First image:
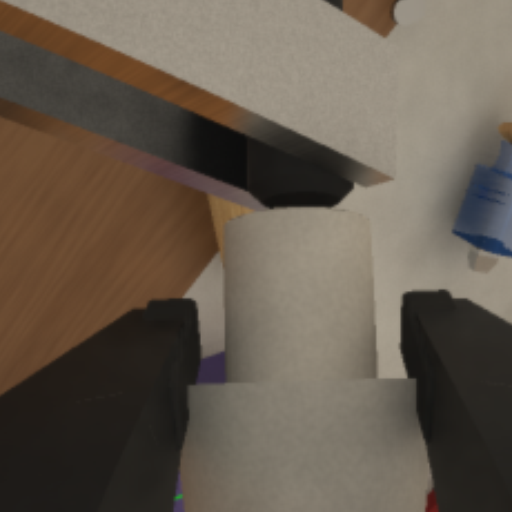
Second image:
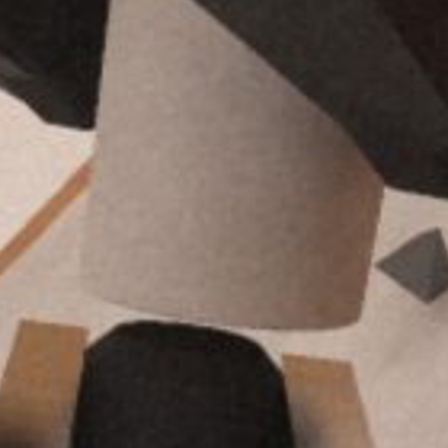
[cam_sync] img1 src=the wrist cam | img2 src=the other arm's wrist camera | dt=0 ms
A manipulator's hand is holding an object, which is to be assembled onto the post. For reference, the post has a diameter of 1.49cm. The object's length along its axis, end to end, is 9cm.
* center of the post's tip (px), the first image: (301, 202)
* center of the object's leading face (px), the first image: (296, 225)
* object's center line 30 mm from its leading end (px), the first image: (303, 442)
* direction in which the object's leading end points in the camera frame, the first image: [-0.02, -0.97, 0.23]
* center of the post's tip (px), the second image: (187, 336)
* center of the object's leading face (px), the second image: (217, 300)
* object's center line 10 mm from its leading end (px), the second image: (238, 160)
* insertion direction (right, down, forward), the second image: [-0.11, 0.94, 0.33]
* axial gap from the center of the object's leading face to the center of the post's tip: 3 mm
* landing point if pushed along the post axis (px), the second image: (211, 338)
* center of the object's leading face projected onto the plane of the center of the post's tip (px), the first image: (296, 205)

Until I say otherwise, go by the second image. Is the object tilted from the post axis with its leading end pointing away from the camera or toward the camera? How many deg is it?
0°

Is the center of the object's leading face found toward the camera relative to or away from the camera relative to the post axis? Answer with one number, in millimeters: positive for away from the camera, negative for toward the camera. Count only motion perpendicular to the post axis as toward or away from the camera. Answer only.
+1

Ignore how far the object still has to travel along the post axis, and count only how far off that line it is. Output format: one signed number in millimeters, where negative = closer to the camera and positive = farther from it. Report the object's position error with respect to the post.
1

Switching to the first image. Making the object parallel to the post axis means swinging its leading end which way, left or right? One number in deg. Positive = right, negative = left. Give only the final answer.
0
